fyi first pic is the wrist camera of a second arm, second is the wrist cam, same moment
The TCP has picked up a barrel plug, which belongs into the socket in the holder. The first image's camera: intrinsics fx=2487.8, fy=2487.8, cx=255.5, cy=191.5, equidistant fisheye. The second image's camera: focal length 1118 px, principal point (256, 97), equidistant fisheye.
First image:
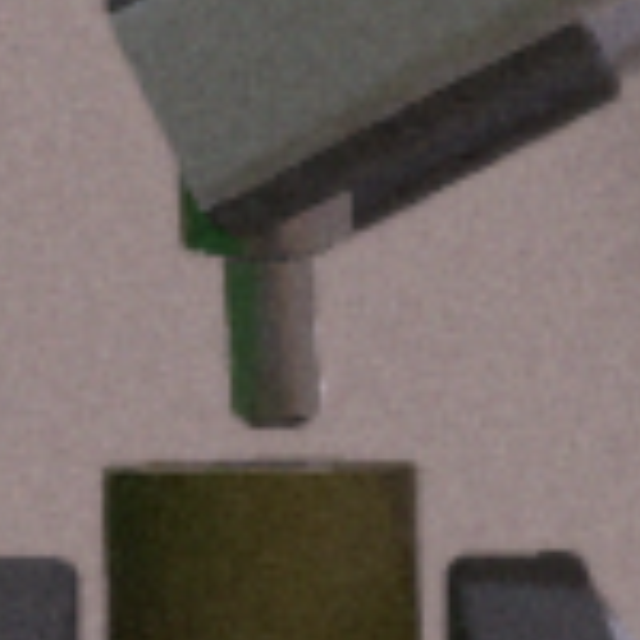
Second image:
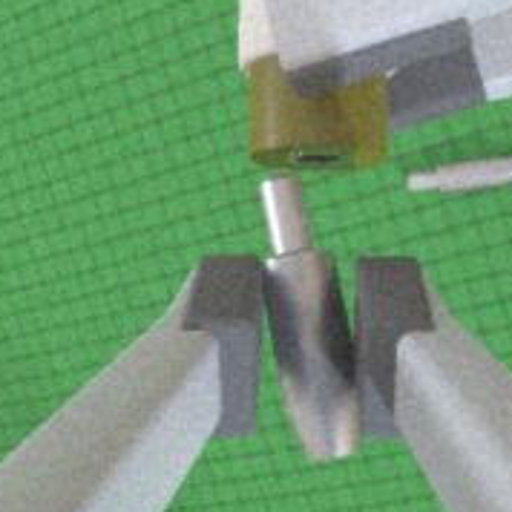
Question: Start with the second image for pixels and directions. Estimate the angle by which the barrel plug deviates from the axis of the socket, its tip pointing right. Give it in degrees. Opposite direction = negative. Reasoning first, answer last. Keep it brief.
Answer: Tip at (278, 176)
30 mm back along its center line: (324, 402)
If it were straight, that would be at (275, 407)
The difference has a component of 48.8 px right
At about 7.87 px/mm, that's 48.8 / 7.87 = 6.2 mm
Its back end leans asin(6.2 / 30) = 12° that way, so its tip points left
So: -12

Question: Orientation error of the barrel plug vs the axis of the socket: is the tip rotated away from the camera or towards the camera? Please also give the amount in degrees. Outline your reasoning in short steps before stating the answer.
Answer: If it were straight, the barrel plug would be seen about 80° from end-on
It's seen about 80° from end-on
Its back end leans 80 - 80 = 0°
So: 0°
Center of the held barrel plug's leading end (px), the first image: (277, 422)
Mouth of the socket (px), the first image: (261, 465)
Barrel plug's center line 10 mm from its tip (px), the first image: (268, 257)
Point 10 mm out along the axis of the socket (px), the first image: (259, 293)
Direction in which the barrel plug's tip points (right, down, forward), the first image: [0.06, 0.99, 0.14]
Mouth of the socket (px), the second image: (318, 158)
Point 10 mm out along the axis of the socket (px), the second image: (317, 234)
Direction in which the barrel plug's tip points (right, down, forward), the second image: [-0.19, -0.95, 0.25]
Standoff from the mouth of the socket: 2.4 mm
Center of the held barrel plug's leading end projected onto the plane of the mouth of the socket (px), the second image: (279, 158)
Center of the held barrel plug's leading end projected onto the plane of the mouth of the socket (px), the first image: (278, 461)
